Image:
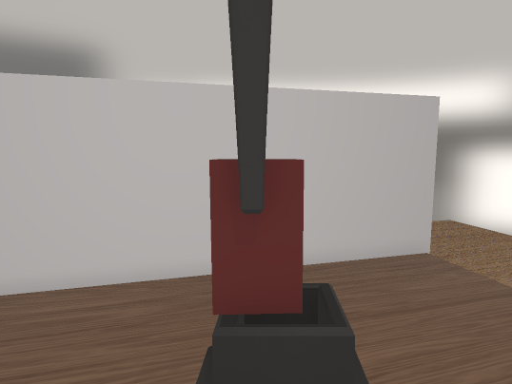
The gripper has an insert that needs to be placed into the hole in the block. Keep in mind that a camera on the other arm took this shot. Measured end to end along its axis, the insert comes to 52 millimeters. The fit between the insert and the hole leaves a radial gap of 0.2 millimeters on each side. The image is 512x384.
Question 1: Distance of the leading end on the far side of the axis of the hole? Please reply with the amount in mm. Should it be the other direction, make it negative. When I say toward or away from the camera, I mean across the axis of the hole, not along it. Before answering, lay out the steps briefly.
Leading end at (257, 295), hole at (282, 301)
Gap along the axis ≈ 0.2 mm
Pushed straight in, it lands at (257, 295)
Its miss has a component of 6.2 px away from the camera
Scale that way ≈ 1.13 px/mm
Offset = 6.2 / 1.13 = 5.5 mm
So: 5.5
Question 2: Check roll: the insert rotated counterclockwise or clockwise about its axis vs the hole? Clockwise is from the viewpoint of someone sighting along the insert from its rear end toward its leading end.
Counterclockwise
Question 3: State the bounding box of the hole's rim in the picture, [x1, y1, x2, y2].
[236, 285, 331, 322]
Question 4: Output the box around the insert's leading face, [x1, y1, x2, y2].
[212, 280, 302, 314]
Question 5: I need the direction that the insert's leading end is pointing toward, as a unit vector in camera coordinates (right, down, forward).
[0.00, 0.99, 0.12]
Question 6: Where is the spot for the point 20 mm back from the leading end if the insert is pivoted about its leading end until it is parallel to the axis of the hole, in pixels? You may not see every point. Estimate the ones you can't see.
(257, 244)
